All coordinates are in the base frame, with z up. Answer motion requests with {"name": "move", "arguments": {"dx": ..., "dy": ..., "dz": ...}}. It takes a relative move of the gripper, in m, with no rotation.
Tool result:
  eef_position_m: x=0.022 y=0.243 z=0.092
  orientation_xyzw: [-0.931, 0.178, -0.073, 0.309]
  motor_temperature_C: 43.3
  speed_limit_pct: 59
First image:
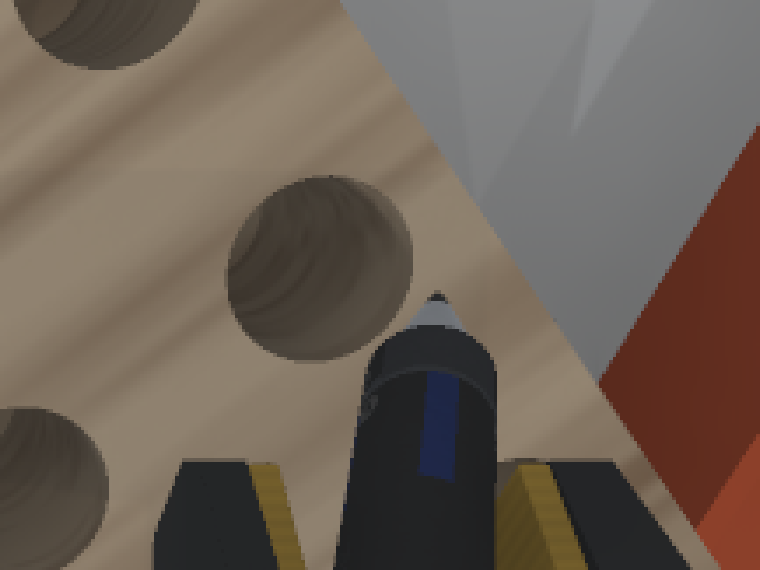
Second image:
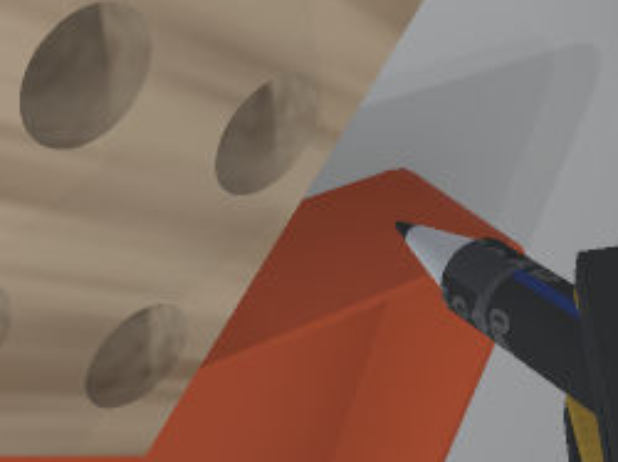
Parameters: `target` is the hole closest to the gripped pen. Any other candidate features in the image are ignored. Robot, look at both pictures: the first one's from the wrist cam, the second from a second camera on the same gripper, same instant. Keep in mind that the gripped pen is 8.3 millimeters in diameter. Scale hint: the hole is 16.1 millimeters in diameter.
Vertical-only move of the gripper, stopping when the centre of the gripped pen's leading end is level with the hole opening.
{"name": "move", "arguments": {"dx": 0.000, "dy": 0.000, "dz": -0.019}}

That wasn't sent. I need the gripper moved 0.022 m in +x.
{"name": "move", "arguments": {"dx": 0.022, "dy": 0.000, "dz": 0.000}}
